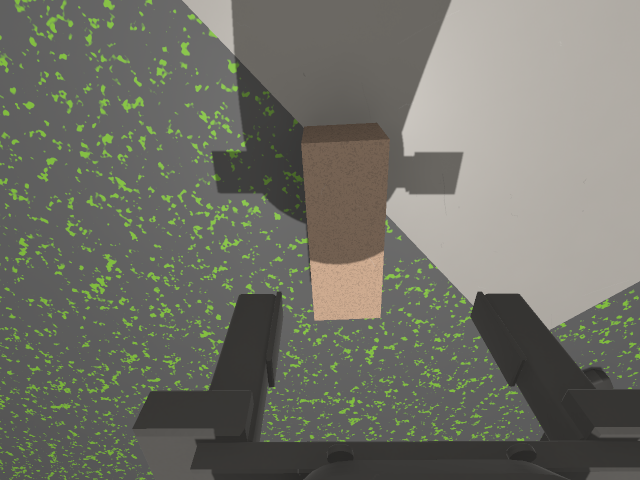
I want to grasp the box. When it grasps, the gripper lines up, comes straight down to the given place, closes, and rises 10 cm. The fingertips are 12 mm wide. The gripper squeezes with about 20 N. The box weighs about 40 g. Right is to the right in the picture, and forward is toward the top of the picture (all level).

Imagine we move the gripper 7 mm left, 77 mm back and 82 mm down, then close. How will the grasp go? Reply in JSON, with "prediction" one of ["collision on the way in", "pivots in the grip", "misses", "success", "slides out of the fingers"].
{"prediction": "misses"}
